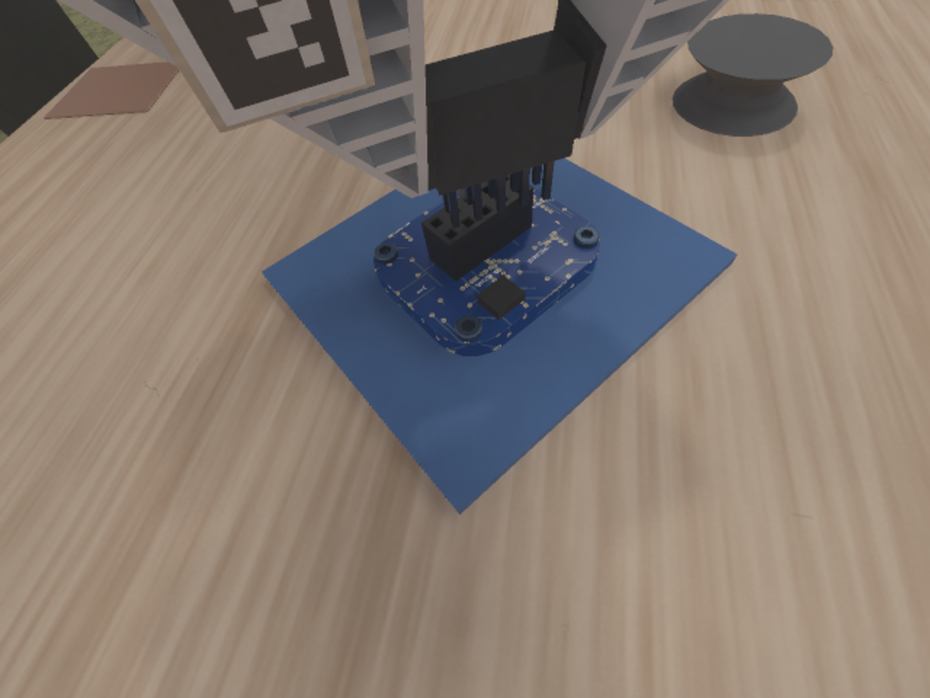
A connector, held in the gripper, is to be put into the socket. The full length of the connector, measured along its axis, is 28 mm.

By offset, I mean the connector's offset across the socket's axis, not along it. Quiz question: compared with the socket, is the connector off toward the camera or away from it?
Toward it

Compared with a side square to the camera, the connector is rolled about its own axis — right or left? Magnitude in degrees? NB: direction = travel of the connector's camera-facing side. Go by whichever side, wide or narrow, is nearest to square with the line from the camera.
20 deg right

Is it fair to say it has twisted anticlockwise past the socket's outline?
No

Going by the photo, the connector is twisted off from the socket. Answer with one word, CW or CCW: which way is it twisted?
CW

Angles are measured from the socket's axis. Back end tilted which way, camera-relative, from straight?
Toward the camera.

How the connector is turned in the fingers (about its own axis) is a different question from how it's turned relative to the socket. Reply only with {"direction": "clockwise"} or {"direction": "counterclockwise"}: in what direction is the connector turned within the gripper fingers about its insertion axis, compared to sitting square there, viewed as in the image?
{"direction": "clockwise"}

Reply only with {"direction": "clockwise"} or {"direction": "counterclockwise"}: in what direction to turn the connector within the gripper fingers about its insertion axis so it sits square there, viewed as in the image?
{"direction": "counterclockwise"}
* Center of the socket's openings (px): [477, 204]
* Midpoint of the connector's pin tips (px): [496, 203]
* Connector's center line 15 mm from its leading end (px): [495, 139]
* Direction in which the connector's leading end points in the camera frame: [0.08, 0.49, 0.87]
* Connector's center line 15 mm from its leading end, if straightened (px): [493, 138]
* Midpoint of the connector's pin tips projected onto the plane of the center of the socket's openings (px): [497, 217]
